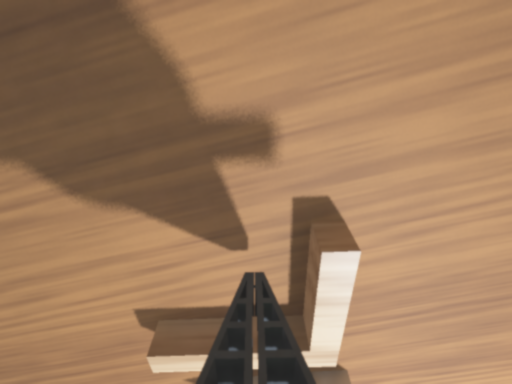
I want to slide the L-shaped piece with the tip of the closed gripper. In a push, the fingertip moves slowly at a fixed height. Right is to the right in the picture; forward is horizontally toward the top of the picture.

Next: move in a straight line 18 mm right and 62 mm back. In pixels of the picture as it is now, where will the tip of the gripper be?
(287, 358)

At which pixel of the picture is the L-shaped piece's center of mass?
(274, 323)

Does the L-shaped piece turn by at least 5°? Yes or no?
No
